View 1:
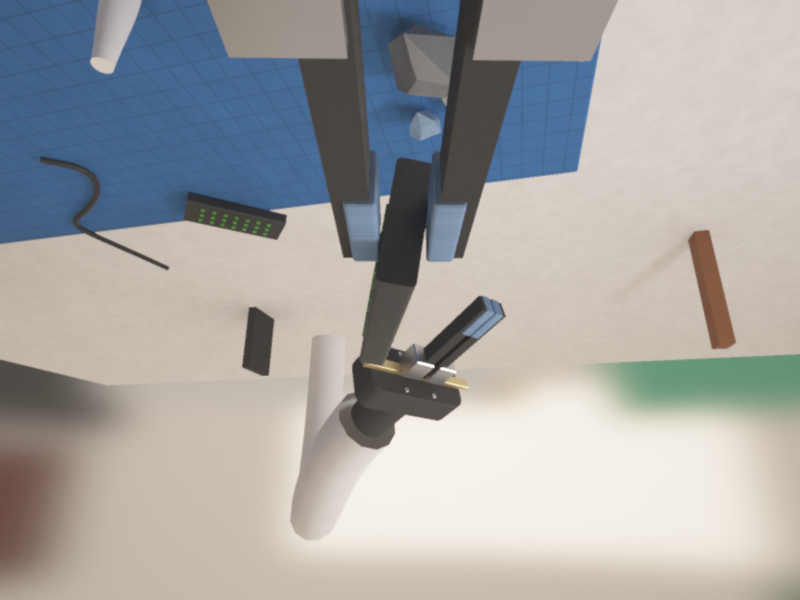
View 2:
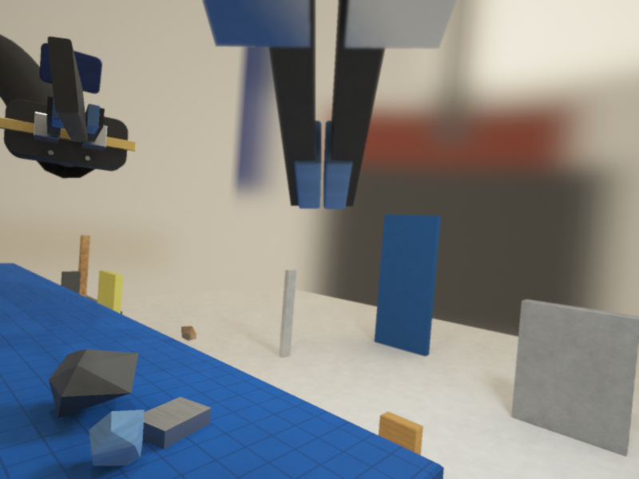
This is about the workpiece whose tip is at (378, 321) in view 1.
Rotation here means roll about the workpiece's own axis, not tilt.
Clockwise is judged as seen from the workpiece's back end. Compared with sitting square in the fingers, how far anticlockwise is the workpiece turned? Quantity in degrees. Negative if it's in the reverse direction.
-8

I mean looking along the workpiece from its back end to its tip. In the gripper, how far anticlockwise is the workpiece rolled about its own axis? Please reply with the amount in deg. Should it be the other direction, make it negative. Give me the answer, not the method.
-8

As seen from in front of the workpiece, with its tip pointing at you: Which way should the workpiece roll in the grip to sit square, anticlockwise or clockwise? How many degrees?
8° clockwise

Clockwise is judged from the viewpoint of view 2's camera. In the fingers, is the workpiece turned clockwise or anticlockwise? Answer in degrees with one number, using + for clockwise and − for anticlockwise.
-8
